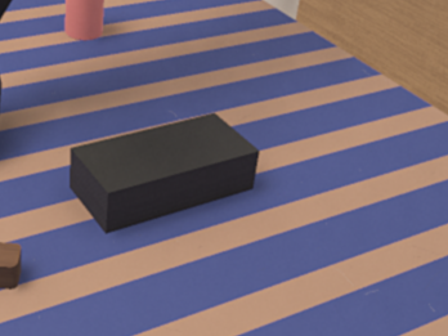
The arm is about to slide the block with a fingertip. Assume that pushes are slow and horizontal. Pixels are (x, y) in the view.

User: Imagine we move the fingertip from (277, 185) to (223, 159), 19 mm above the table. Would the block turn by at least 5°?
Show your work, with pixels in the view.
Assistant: In the view, it goes mostly left.
The center of mass is at (164, 169). Projected to the push's height, it's at (164, 164).
The push's line passes above the center of mass.
Pushing left, above the center of mass, turns it counterclockwise.
Answer: Yes.
